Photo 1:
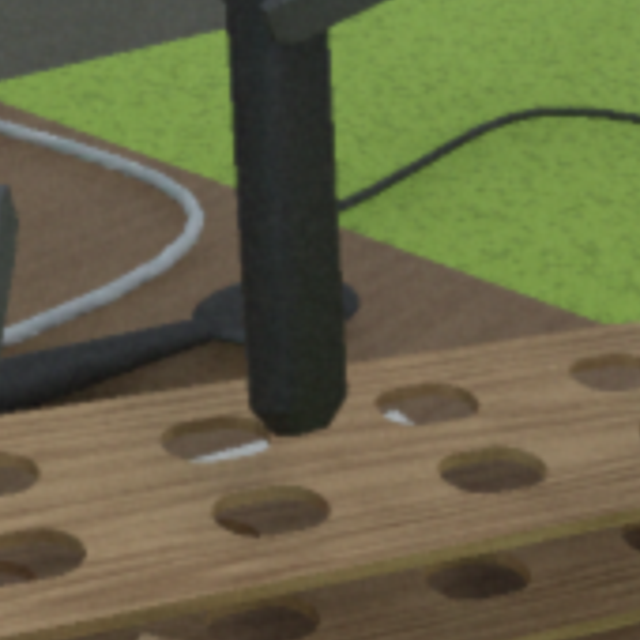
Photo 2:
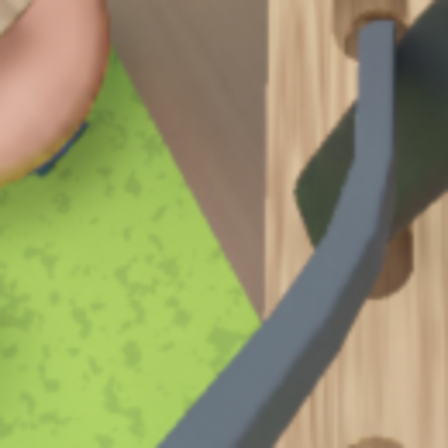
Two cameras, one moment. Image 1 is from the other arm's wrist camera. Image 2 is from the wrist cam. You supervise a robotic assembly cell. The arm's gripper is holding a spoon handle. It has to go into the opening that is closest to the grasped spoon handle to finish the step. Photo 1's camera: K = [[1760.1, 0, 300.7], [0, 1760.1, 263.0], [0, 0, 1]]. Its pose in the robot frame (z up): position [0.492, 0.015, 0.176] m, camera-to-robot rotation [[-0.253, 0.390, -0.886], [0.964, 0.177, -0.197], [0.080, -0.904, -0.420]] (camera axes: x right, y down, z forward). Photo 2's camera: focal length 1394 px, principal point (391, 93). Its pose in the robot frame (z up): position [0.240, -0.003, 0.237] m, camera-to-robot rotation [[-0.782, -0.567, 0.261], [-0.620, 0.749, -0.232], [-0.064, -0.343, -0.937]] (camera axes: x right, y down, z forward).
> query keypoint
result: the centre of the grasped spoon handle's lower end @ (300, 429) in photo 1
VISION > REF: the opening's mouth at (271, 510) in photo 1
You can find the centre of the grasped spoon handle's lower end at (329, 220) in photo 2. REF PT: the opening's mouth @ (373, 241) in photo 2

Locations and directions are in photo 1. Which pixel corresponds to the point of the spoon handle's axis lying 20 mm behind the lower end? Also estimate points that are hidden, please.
(292, 285)
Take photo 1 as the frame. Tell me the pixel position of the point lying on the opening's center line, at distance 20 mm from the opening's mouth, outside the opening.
(281, 388)
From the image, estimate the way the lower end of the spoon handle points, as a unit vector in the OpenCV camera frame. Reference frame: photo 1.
[0.05, 0.99, 0.13]
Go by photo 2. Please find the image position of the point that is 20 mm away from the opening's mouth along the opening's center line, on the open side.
(362, 204)
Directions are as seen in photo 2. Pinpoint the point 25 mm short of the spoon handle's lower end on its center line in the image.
(377, 169)
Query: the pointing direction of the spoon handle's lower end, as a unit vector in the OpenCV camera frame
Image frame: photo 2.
[-0.27, 0.33, 0.91]
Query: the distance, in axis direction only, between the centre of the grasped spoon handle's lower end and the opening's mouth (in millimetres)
16 mm
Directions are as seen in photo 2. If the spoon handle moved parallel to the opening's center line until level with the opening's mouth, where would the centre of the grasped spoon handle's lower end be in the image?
(341, 248)
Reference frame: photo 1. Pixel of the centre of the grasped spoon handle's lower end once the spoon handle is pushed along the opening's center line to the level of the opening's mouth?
(291, 527)
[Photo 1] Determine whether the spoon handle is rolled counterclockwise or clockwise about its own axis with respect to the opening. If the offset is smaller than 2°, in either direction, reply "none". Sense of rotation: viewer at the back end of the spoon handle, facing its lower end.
Counterclockwise
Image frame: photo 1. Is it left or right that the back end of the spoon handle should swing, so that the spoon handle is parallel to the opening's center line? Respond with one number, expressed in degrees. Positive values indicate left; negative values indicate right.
-8
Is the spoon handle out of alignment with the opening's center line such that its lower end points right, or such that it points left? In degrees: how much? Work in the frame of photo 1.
Right, 8°
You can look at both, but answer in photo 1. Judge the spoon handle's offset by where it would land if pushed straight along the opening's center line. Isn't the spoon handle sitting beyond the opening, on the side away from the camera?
No
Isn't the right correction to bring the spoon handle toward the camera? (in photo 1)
No
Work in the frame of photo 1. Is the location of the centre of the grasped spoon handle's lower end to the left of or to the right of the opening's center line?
Right
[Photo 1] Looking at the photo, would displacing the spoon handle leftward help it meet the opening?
Yes
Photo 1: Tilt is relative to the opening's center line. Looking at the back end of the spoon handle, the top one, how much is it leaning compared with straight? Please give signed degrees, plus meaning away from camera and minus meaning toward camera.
+17°
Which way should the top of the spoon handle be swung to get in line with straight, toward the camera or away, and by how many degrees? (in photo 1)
Toward the camera, 17°
